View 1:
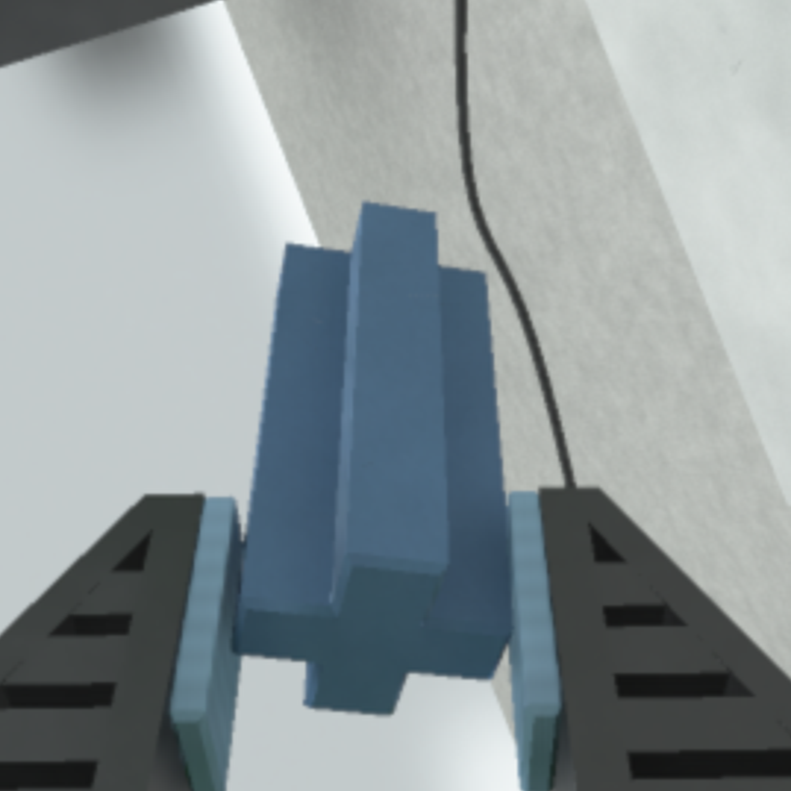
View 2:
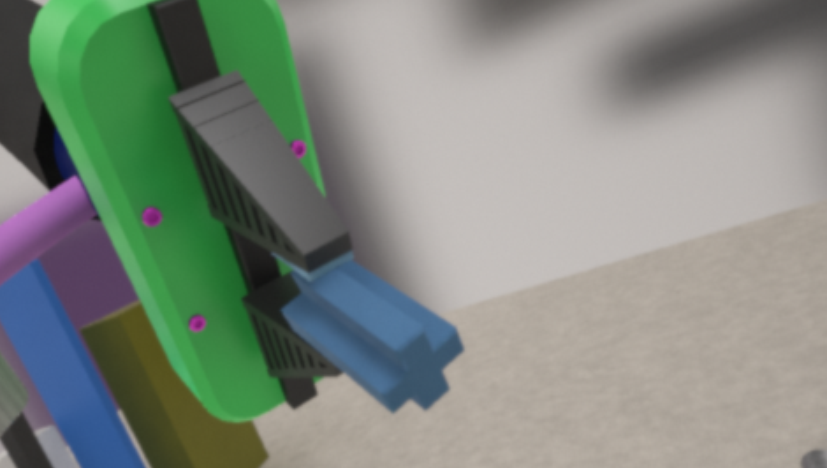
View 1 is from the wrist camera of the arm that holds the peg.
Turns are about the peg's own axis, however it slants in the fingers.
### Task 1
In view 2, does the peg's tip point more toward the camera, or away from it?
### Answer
Toward
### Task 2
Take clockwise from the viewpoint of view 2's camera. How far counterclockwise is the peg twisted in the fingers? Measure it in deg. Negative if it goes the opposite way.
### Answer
+12.6
